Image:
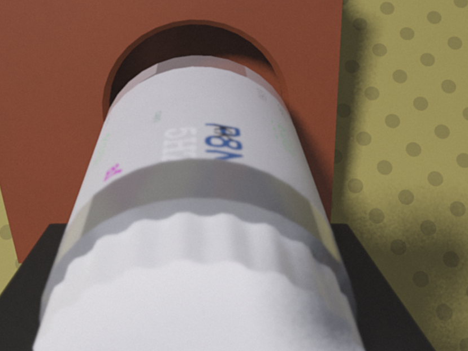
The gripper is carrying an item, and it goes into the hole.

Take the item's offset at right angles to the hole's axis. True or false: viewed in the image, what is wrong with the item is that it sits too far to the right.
True
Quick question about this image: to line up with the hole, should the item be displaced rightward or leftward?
It should be displaced leftward.
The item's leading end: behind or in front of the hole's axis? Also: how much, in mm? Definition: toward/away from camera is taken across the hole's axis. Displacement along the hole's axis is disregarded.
0 mm
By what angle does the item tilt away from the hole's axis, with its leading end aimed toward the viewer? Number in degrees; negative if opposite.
0
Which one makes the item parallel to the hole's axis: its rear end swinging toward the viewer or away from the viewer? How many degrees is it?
0°
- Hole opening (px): x=195, y=112
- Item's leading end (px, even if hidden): x=198, y=145
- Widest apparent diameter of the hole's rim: 175 px
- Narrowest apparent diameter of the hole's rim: 161 px
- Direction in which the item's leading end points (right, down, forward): [0.00, -0.45, 0.89]
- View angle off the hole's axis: 23°
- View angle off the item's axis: 26°
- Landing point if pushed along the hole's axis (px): x=198, y=113
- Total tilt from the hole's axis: 0°
